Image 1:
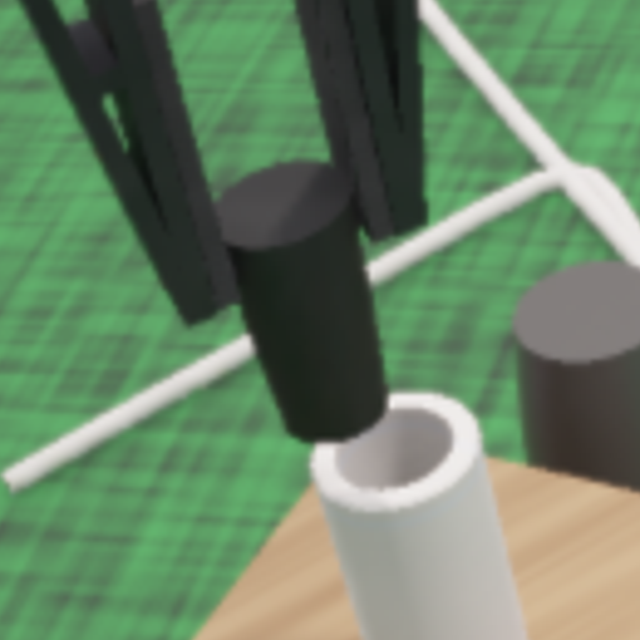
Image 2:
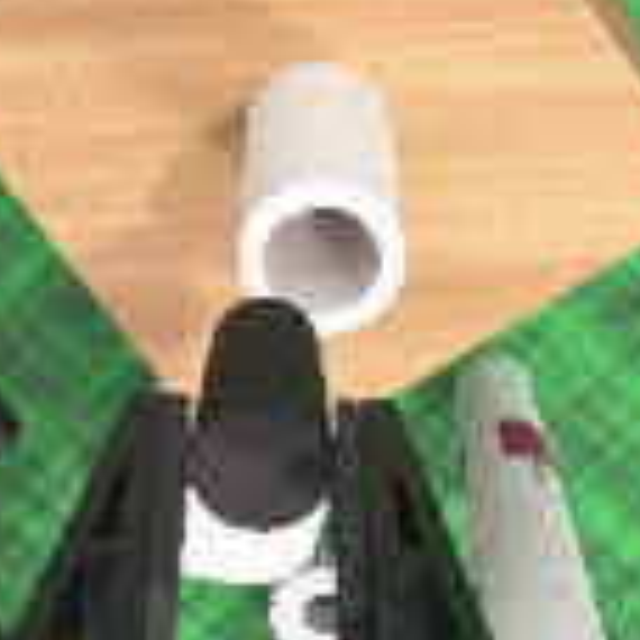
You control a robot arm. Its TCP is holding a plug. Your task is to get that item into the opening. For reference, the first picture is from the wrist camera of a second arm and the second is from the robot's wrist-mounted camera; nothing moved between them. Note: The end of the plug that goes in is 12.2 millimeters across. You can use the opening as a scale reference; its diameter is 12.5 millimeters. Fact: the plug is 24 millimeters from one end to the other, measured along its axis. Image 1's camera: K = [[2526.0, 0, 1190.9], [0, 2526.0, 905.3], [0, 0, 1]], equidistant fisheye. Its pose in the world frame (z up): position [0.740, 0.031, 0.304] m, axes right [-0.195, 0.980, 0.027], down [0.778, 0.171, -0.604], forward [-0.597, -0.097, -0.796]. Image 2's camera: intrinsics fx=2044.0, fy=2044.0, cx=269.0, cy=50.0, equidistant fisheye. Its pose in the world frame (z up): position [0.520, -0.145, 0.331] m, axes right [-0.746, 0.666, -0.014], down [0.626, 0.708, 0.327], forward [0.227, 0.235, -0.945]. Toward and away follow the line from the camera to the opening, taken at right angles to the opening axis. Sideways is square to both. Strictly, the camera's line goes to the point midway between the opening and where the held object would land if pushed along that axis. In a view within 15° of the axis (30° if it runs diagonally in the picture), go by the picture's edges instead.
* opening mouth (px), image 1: [393, 447]
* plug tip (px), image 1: [335, 408]
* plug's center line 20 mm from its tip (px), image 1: [290, 242]
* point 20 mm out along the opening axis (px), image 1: [353, 292]
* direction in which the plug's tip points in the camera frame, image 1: [-0.02, 0.61, 0.79]
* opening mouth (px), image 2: [321, 260]
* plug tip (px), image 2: [265, 345]
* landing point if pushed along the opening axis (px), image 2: [267, 295]
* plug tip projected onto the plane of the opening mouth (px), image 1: [359, 493]
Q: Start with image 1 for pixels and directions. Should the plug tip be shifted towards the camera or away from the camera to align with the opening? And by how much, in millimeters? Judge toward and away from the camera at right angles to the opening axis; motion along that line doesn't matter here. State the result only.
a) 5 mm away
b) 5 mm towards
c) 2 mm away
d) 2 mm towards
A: a
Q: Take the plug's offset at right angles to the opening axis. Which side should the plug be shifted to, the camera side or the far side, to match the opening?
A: The far side, 5 mm.
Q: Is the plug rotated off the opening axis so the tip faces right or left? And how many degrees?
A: right, 0.1°
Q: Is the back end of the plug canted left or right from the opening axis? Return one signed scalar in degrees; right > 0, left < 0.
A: -0.1
